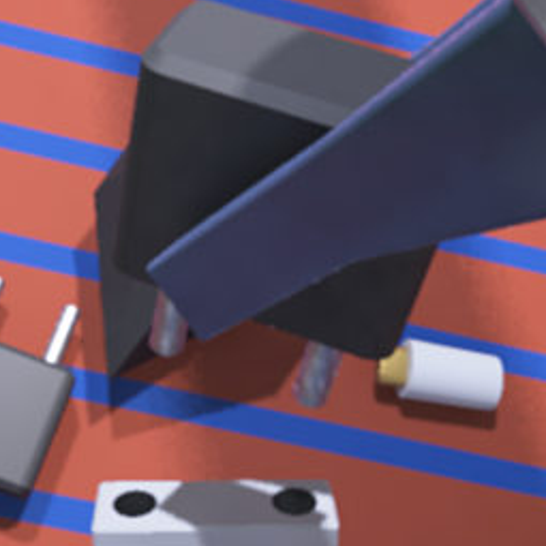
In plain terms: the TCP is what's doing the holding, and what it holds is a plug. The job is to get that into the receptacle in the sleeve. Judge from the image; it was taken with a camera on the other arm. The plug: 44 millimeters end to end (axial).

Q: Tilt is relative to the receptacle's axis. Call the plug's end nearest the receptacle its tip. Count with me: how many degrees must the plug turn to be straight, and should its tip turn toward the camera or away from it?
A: 17 degrees, toward the camera.
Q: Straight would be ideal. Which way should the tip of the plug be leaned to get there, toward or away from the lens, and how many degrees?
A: Toward the lens, 17°
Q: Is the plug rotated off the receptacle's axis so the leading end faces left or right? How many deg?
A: left, 11°
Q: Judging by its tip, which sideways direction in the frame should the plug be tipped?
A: Right
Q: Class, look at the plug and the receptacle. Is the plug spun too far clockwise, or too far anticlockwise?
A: clockwise
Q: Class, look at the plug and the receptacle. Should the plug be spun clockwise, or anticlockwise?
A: anticlockwise
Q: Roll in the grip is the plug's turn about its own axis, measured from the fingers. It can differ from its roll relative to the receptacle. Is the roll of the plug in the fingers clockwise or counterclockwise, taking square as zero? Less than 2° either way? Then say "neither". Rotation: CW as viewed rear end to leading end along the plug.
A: counterclockwise
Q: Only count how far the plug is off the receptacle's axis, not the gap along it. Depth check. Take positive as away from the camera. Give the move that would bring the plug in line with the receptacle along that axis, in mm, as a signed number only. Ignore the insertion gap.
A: -11.0
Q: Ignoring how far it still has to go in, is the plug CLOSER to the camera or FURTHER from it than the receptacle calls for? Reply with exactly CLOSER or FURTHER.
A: FURTHER
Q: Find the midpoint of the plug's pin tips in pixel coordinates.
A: (236, 371)
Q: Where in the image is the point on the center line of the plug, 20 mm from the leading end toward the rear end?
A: (269, 249)
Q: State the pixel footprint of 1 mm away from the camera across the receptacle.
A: 5.2
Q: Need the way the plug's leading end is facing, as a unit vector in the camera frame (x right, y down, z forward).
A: [-0.16, 0.79, 0.59]
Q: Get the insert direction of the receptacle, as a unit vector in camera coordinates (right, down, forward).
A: [0.03, 0.94, 0.34]
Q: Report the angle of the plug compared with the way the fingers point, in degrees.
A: 33°
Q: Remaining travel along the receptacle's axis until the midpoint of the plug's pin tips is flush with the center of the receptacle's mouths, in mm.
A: 11.4 mm
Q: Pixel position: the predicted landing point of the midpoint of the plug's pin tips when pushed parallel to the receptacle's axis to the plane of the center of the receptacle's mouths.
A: (237, 449)
